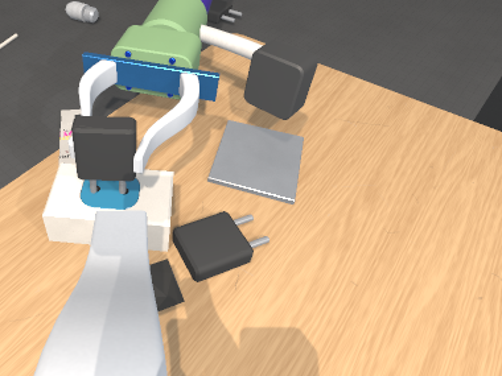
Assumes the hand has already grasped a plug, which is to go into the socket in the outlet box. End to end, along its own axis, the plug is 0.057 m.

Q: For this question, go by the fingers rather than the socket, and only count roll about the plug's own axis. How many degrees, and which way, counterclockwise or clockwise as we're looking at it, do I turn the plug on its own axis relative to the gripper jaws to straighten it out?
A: 15 degrees clockwise
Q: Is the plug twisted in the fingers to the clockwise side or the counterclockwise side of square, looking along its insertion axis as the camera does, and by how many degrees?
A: the counterclockwise side, 15 degrees
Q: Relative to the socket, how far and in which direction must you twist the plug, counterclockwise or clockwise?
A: Twist it 4° clockwise.
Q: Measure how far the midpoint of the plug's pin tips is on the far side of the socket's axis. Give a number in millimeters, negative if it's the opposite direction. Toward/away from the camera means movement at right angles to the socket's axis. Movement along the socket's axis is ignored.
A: -2
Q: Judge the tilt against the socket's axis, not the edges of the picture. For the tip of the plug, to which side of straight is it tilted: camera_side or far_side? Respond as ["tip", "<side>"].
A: ["tip", "camera_side"]
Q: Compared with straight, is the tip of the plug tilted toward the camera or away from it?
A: The tip is tilted 2° toward the camera.
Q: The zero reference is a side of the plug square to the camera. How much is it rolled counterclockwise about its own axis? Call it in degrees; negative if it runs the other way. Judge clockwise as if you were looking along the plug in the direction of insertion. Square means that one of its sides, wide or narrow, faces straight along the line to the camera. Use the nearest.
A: -7
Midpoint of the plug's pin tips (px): (108, 191)
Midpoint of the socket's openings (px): (110, 189)
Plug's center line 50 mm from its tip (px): (104, 132)
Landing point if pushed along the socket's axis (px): (108, 192)
